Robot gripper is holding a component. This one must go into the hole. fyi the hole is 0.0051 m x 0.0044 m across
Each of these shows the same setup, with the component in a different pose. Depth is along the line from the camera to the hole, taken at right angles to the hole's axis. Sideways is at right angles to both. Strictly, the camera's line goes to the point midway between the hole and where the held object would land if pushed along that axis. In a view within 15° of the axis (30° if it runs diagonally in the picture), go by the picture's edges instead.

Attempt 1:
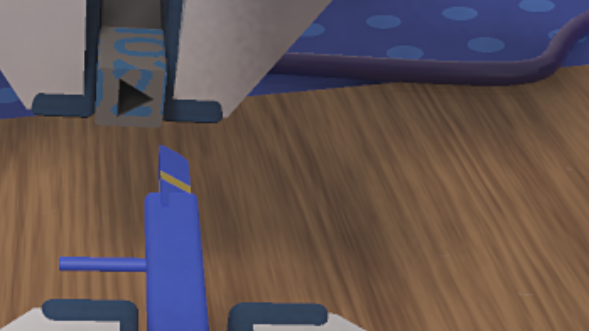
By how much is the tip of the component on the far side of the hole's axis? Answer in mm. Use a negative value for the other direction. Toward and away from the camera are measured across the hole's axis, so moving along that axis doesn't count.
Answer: +2.2
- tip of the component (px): (168, 154)

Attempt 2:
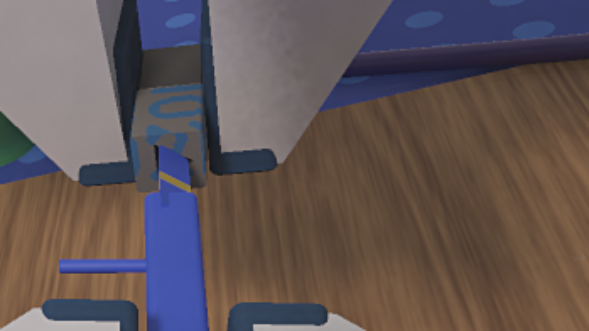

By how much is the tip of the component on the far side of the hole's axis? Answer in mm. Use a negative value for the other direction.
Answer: -1.3
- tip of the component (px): (168, 154)

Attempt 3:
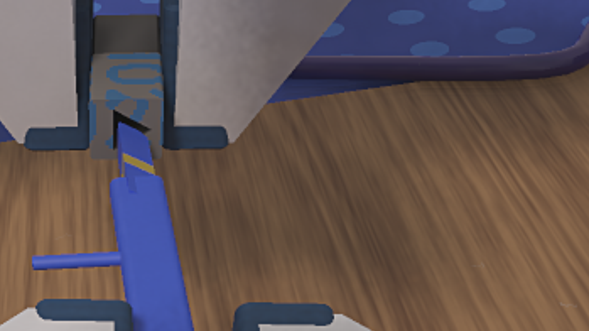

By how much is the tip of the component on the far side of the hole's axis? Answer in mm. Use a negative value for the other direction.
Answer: 0.0
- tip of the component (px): (126, 131)

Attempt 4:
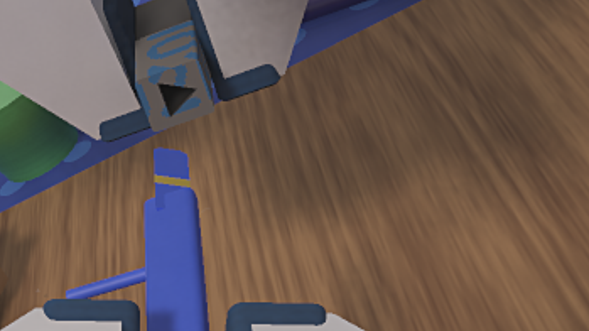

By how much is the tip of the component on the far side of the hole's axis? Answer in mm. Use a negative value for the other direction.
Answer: -0.2
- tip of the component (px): (168, 154)

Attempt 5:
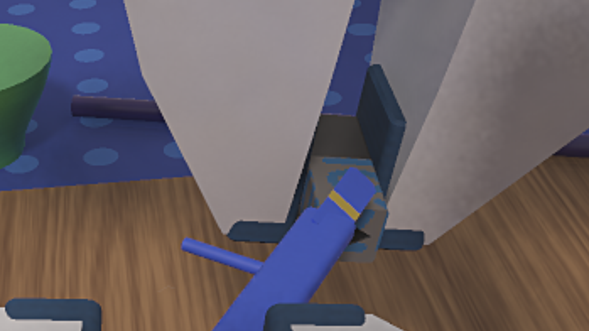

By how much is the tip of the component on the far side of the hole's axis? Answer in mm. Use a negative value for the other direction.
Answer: -8.0
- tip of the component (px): (360, 179)

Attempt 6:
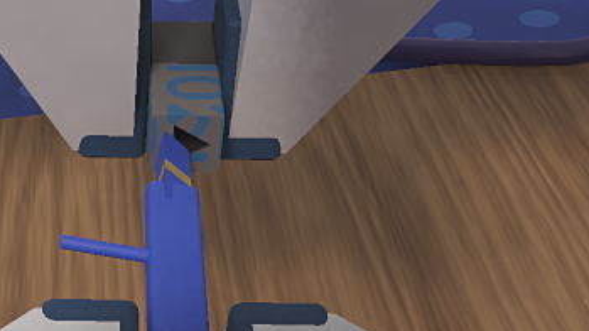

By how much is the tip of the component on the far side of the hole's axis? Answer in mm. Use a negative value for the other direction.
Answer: -0.8
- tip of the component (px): (169, 141)
